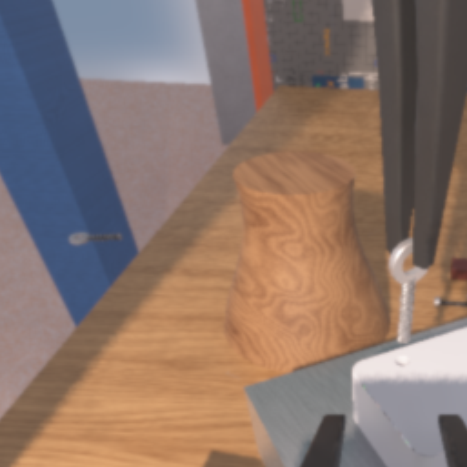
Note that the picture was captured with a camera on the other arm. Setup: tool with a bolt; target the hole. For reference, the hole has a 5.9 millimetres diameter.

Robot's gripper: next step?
It's lined up and straight, so push it straight in.
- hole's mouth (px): (402, 361)
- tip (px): (403, 339)
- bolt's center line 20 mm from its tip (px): (407, 295)
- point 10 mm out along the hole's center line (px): (403, 341)
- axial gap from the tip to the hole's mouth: 11 mm
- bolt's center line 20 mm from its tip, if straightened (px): (407, 295)
